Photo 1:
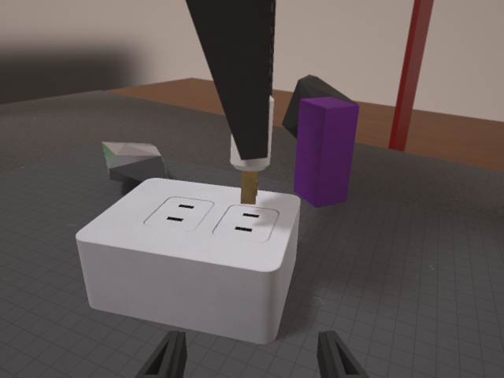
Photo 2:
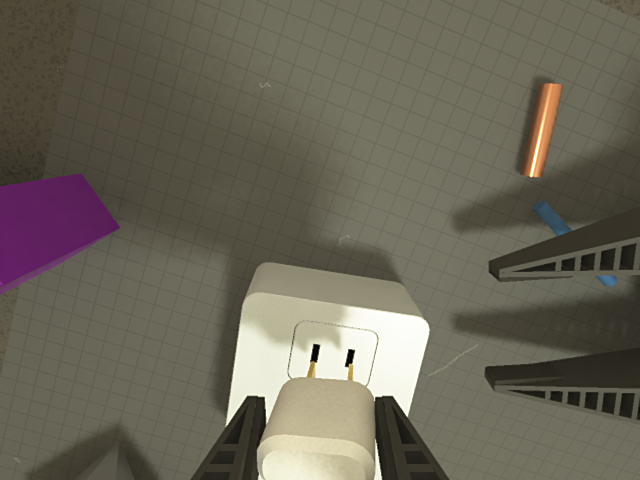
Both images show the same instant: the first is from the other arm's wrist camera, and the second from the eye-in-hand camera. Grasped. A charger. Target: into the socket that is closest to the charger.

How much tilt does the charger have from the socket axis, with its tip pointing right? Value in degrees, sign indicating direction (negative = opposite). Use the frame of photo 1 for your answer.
-2
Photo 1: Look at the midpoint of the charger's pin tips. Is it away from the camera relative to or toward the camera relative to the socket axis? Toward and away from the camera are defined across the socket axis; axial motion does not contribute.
away
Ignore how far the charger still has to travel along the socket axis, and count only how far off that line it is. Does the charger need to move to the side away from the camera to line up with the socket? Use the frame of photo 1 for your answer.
No
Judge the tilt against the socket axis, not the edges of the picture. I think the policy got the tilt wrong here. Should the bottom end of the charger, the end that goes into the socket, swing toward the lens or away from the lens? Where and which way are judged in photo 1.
away
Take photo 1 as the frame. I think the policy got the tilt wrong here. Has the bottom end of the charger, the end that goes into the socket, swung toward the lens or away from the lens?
toward
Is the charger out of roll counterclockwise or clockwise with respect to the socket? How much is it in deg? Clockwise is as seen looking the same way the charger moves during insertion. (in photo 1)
counterclockwise, 10°
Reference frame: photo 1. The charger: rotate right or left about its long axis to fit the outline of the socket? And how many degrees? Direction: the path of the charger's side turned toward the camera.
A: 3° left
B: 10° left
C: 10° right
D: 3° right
B
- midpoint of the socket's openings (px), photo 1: [247, 222]
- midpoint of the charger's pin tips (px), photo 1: [249, 199]
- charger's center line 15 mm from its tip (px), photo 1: [250, 165]
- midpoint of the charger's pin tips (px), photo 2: [332, 370]
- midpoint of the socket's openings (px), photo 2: [332, 355]
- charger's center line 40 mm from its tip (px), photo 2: [315, 459]
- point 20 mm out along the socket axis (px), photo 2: [336, 389]
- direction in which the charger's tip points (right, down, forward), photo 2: [0.13, -0.22, 0.97]
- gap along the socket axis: 11 mm
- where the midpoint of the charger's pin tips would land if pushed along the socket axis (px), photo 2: [330, 354]
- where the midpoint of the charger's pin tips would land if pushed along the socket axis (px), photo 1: [248, 221]
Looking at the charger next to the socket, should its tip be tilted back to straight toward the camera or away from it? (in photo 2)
Its tip should be tilted back toward the camera.
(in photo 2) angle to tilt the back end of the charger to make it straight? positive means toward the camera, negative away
-2°
